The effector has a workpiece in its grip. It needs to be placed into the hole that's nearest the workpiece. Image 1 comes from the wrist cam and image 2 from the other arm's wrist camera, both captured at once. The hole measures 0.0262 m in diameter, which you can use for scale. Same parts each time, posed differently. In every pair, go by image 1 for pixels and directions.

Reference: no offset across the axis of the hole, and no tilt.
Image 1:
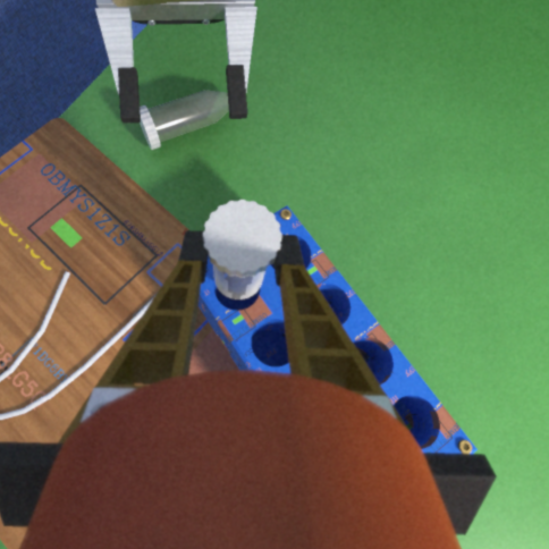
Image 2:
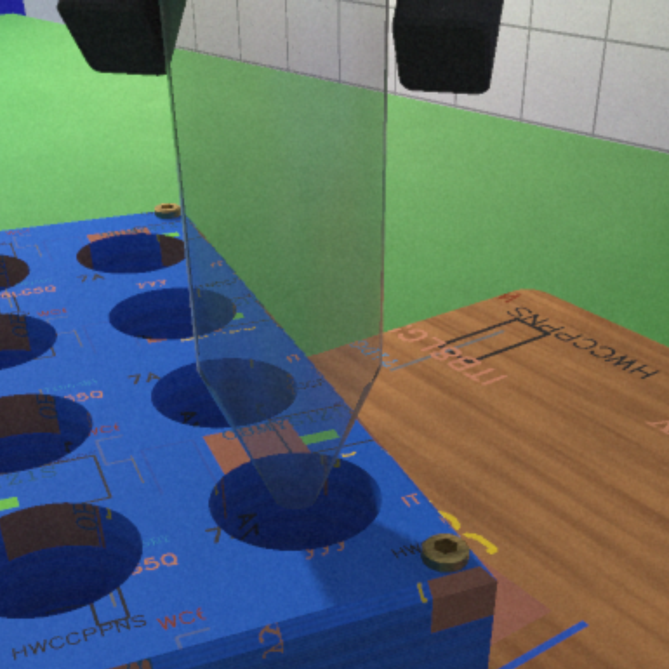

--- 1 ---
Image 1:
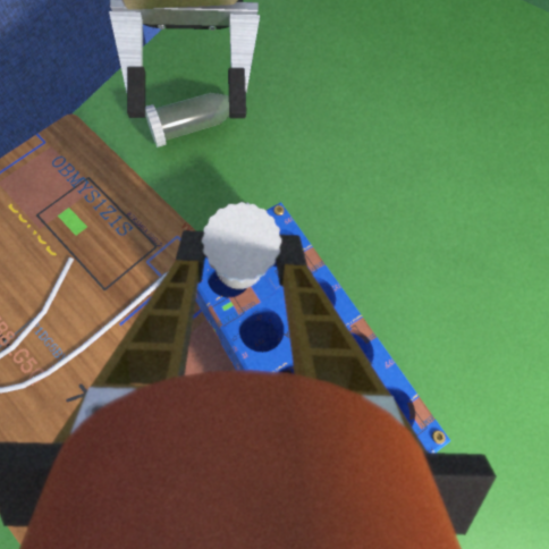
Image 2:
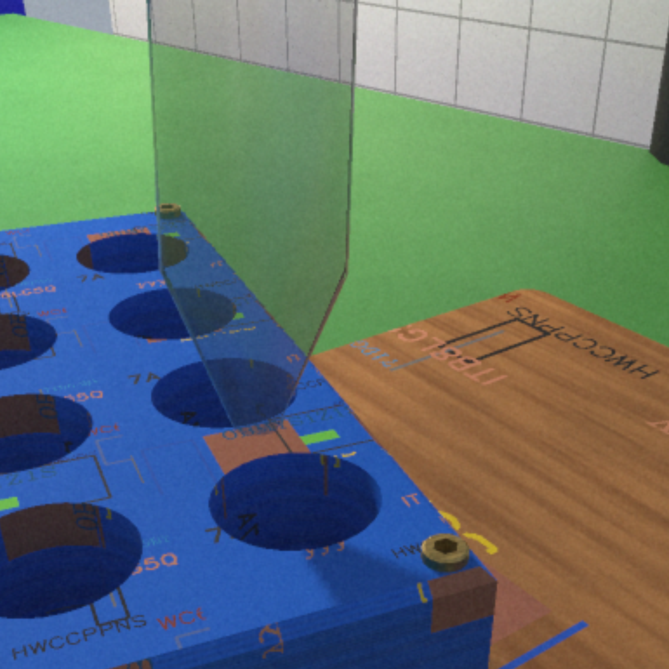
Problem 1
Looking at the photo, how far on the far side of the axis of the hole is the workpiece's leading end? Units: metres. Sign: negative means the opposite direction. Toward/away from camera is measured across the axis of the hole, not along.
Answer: -0.0005
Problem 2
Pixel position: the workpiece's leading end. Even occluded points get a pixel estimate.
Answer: [239, 271]
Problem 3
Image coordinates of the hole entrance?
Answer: [228, 276]
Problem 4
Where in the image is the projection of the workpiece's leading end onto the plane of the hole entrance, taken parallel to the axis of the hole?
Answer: [238, 278]
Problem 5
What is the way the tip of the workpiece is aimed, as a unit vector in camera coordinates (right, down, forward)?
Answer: [-0.03, 0.22, 0.98]

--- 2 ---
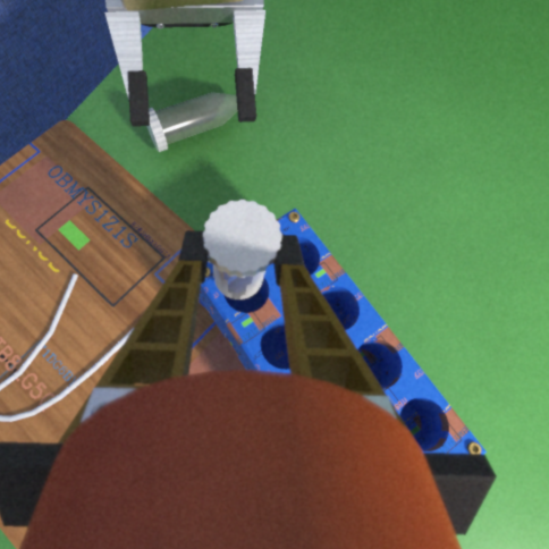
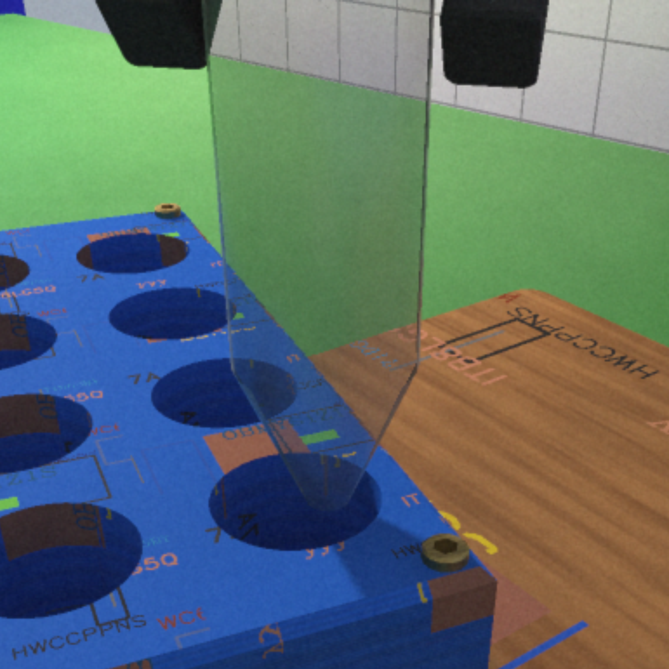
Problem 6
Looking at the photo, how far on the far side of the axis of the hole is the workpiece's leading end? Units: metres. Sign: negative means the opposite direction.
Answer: +0.0005
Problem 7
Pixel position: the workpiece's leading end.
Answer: [237, 287]
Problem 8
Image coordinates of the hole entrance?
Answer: [246, 290]
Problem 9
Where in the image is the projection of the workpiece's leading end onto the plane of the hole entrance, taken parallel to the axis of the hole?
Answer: [237, 288]
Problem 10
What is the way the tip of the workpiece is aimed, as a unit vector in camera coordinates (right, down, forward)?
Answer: [-0.05, 0.36, 0.93]

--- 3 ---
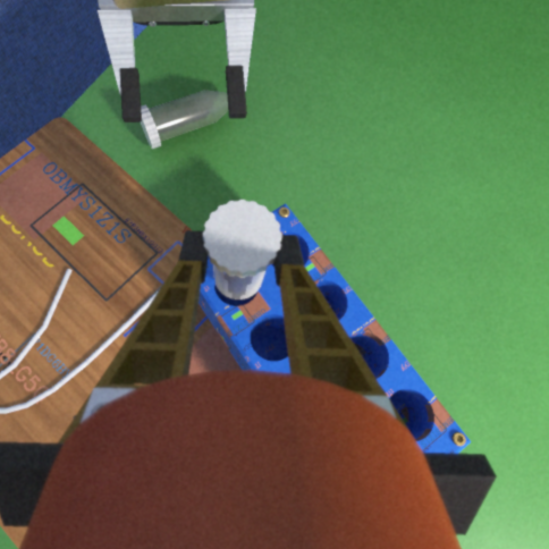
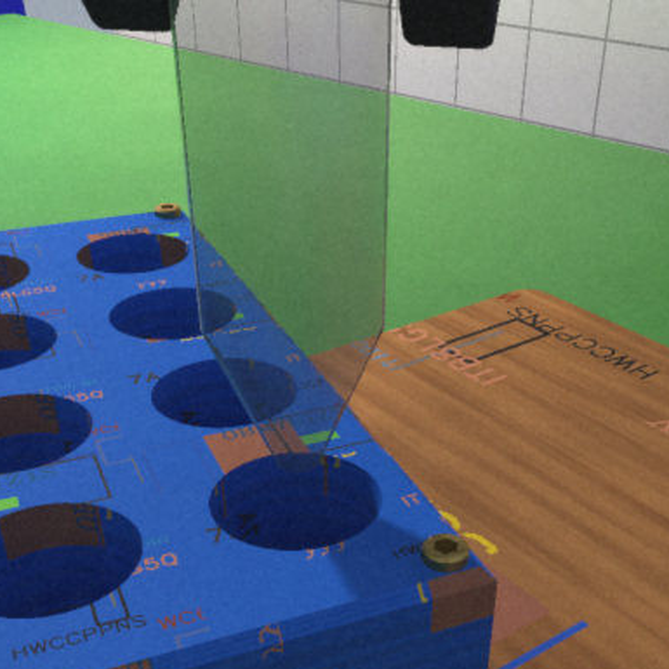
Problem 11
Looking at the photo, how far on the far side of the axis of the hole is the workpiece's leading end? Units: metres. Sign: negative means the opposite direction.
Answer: -0.0034
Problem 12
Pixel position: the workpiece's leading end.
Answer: [237, 287]
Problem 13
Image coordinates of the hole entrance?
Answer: [236, 284]
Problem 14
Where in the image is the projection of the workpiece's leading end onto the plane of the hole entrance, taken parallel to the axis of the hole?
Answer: [237, 289]
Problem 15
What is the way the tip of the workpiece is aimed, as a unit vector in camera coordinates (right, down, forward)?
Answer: [-0.05, 0.36, 0.93]
